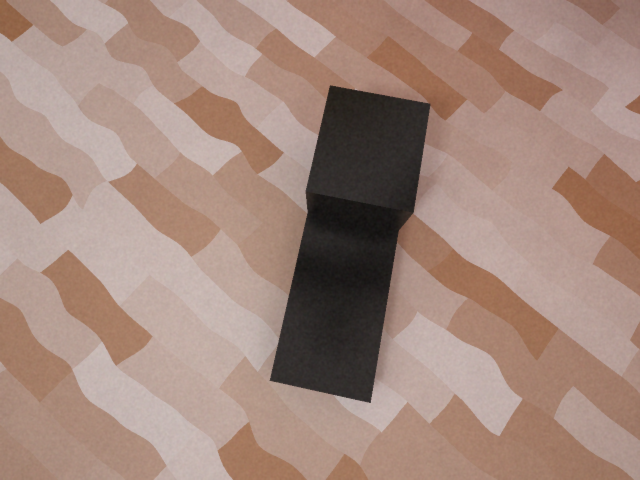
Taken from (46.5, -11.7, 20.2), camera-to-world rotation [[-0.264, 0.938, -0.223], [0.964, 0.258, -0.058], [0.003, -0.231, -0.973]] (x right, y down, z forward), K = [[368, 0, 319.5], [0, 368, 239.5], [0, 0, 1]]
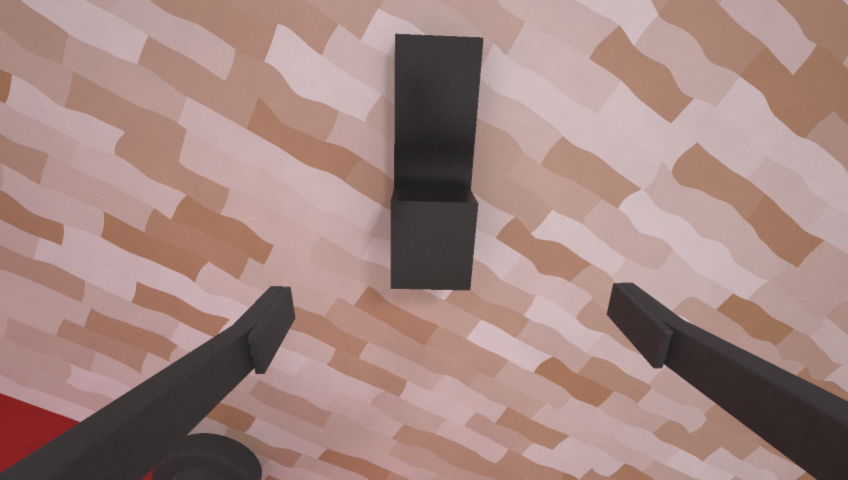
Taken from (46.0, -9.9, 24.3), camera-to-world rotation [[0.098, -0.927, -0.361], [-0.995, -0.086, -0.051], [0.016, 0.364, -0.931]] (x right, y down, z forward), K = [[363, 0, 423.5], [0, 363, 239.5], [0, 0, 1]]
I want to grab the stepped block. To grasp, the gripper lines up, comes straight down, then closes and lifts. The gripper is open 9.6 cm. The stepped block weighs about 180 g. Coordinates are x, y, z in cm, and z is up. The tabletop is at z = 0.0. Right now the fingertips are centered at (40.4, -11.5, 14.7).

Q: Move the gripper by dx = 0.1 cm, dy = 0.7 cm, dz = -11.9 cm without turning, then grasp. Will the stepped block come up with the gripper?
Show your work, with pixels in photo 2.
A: Open fingertips: (343, 196) and (502, 195)
Their height above the table: 2.8 cm
Way in: clear.
The fingers overlap it by 1.9 cm from their tips.
Width at the pads: 4.8 cm
Once gripped, the pads press on it head-on.
Weight: about 180 g
Center of mass: (432, 194), 0.3 cm horizontally from the middle of where it's gripped
The pads can hold that.
Answer: Yes.

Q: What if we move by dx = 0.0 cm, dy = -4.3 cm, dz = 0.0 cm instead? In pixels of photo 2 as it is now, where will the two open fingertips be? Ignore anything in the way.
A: (435, 313) and (742, 309)

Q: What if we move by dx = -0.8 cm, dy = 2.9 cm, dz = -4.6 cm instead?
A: (259, 256) and (485, 253)

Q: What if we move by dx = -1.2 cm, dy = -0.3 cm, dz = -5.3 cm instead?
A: (338, 264) and (549, 262)

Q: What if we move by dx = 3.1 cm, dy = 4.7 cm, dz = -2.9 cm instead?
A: (175, 167) and (459, 165)
